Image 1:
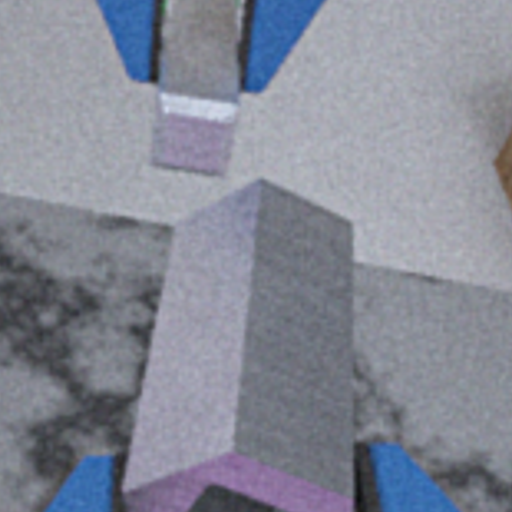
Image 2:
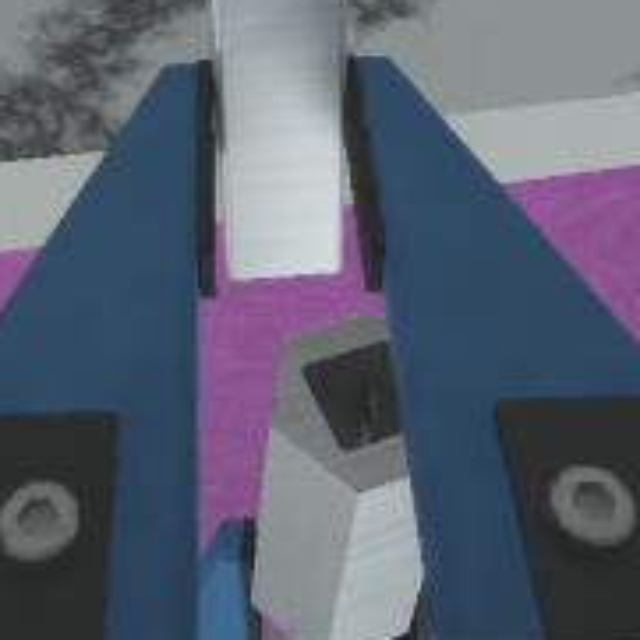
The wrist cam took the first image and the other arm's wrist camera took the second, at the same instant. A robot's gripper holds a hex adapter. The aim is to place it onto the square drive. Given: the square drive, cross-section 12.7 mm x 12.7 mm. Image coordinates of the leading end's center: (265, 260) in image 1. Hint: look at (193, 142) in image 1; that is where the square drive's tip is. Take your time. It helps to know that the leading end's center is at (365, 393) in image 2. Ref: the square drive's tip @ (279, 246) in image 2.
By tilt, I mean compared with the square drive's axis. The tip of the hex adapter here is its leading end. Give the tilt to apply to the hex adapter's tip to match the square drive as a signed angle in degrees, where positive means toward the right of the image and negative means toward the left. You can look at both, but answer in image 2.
-5°
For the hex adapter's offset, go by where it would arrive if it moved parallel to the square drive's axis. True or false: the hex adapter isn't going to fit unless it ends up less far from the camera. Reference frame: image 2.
True
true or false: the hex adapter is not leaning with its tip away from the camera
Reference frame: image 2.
true
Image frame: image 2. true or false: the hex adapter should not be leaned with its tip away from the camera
false
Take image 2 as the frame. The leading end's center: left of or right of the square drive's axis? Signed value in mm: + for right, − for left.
10.4
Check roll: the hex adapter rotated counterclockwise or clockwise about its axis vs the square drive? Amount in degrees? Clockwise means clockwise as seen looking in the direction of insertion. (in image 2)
Clockwise, 17 degrees
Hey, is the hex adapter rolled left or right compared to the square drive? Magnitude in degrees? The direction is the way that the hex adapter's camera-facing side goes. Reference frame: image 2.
Right, 17 degrees
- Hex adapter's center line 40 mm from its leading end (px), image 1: (243, 489)
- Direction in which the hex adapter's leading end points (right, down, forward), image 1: [0.09, -0.70, 0.71]
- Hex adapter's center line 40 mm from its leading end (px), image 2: (335, 550)
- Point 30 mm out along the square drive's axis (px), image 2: (284, 415)
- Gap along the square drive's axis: 28.2 mm
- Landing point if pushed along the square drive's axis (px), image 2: (370, 233)
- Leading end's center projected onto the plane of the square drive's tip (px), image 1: (259, 157)
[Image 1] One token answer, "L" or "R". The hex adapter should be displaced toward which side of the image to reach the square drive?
L
